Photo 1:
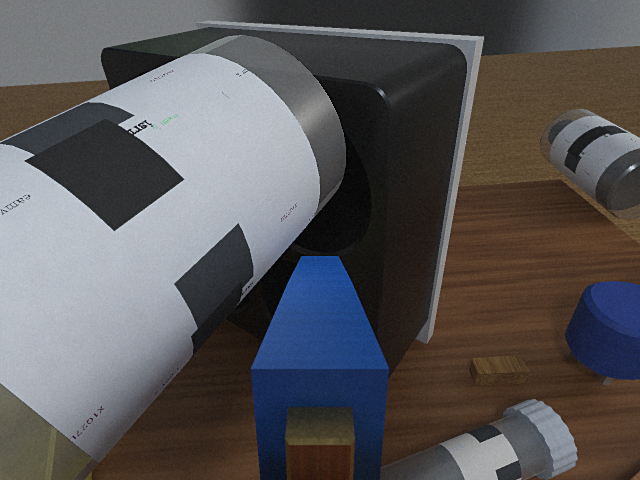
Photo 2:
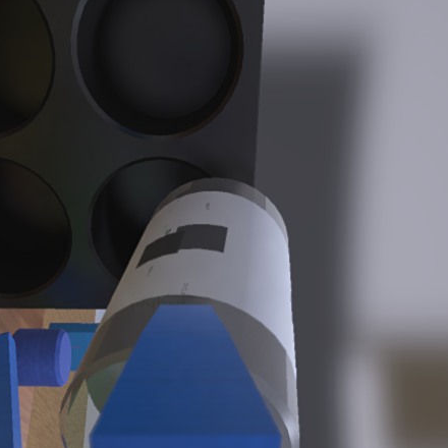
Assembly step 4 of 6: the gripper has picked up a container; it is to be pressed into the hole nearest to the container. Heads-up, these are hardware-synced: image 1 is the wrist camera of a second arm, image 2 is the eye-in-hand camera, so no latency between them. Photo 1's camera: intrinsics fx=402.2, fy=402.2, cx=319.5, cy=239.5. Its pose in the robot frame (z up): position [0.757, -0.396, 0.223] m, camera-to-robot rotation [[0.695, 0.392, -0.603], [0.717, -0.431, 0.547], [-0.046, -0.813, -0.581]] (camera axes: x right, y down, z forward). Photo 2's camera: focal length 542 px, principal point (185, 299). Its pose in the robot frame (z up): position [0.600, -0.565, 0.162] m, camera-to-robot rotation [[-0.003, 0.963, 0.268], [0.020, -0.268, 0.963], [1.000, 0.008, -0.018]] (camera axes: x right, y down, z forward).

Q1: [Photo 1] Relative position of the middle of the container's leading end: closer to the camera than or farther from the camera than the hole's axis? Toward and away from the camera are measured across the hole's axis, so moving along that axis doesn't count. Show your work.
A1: Photo 1: leading end at (267, 132), hole at (295, 183)
Photo 2: leading end at (216, 244), hole at (161, 232)
Let g be the gap along the axis, d the offset away from photo 1's camera, and s the offset downward in photo 1
s ≈ -22.0 mm
In photo 1 it looks -1.7 mm out along the axis: 0.74 g + 0.67 d + 0.06 s = -1.7
In photo 2 it looks 0.2 mm out along the axis: 0.32 g - 0.68 d + 0.66 s = 0.2
Solving: g = 13.4 mm, d = -15.3 mm
=> closer

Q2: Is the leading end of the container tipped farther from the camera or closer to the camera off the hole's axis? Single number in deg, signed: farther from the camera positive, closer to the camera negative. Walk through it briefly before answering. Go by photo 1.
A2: Leading end at (267, 132)
50 mm back along its center line: (164, 211)
If it were straight, that would be at (146, 190)
The difference has a component of 1.3 px closer to the camera
At about 1.56 px/mm, that's 1.3 / 1.56 = 0.8 mm
Its tail end leans asin(0.8 / 50) = 1° that way, so its leading end points farther from the camera
=> 1
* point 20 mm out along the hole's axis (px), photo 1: (262, 204)
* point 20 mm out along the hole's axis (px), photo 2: (158, 246)
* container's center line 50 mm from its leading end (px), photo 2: (205, 299)
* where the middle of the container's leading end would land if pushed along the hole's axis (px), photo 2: (216, 234)
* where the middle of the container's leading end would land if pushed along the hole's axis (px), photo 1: (291, 120)

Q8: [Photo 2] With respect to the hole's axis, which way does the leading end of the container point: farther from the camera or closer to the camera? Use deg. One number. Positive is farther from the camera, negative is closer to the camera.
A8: -6

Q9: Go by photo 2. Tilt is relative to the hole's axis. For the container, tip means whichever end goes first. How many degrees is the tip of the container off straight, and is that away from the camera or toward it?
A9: 6°, toward the camera

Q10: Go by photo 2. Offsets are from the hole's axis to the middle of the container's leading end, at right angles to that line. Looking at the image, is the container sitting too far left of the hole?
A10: No
